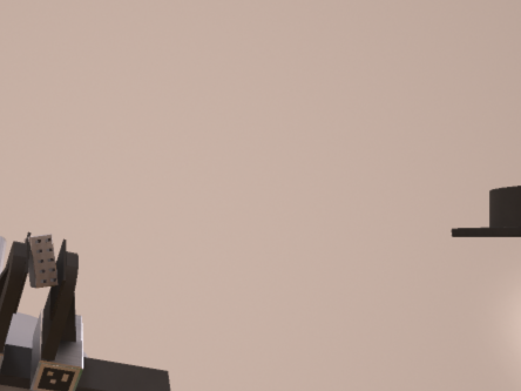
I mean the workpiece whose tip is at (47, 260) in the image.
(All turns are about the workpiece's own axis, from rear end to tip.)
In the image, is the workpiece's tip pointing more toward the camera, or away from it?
toward

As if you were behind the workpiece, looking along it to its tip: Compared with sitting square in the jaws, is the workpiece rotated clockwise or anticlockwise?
clockwise
